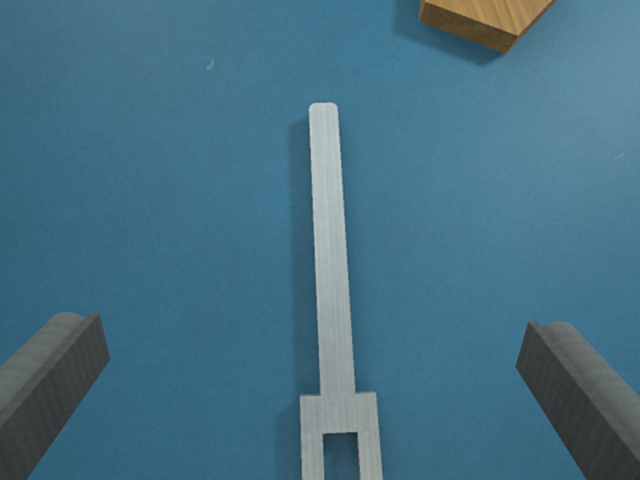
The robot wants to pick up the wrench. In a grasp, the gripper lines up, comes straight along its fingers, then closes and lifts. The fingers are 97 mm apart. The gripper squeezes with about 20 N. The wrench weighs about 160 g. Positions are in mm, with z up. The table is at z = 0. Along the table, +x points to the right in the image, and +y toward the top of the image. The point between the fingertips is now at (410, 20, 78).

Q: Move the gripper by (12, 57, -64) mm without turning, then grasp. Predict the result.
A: The fingers miss it, and close on air.

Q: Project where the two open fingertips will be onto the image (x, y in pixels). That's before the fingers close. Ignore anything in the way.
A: (229, 204) and (457, 209)

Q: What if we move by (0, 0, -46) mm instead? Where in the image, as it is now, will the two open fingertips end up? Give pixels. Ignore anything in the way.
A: (173, 341) and (454, 346)

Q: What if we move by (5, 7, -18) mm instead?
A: (160, 312) and (502, 319)

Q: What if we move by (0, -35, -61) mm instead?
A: (176, 444) and (449, 449)
